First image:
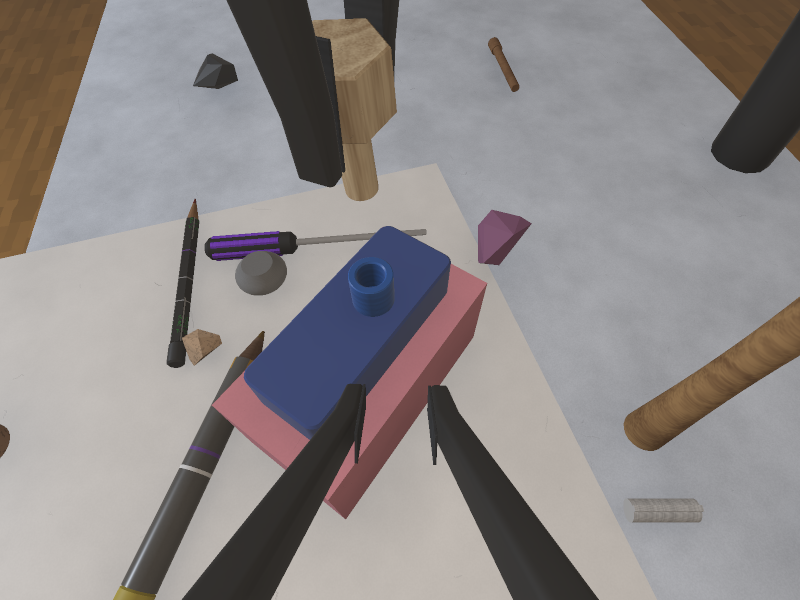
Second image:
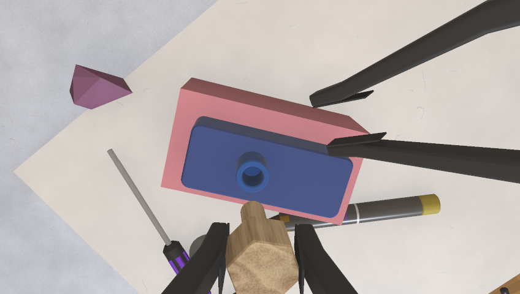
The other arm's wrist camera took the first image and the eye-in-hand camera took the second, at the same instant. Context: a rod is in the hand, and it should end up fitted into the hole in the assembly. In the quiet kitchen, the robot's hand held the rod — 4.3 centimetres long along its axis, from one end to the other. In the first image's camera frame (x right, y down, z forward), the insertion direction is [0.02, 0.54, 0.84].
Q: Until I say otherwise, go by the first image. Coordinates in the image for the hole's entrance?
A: (370, 274)
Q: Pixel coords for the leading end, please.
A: (361, 188)
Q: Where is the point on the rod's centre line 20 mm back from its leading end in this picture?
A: (350, 134)
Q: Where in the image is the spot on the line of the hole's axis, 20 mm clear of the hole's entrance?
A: (366, 240)
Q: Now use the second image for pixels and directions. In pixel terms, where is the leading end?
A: (252, 211)
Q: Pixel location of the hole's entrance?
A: (252, 176)
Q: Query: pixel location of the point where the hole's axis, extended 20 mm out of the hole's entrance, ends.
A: (253, 191)
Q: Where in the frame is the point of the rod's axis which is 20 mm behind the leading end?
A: (257, 236)
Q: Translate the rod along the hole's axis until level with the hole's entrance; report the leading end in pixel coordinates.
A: (250, 176)
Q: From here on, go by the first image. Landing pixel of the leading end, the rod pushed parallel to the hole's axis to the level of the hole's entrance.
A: (371, 272)
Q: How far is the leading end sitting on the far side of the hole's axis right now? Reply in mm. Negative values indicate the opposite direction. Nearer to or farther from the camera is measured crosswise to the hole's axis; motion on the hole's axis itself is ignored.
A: 1
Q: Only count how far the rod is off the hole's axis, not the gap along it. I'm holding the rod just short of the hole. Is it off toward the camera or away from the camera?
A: It's off away from the camera.
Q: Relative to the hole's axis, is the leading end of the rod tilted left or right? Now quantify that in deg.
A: 4 deg right
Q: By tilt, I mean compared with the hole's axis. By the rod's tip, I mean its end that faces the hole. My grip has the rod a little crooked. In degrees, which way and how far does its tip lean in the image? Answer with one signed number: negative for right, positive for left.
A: -4°
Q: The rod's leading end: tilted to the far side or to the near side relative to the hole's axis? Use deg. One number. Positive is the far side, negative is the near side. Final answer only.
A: 3
